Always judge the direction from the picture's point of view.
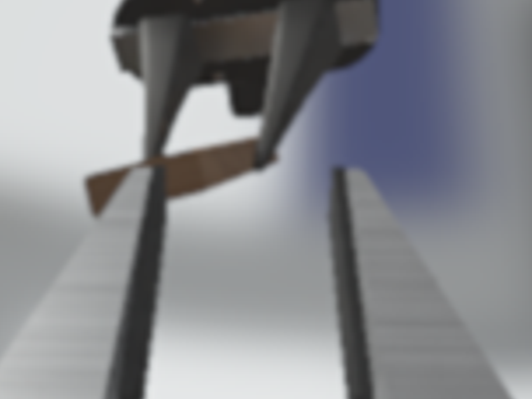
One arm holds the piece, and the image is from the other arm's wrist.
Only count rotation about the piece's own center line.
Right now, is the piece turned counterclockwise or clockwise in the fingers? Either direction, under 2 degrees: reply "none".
counterclockwise
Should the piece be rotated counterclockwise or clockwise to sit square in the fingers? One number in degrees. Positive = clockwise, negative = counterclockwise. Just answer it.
8
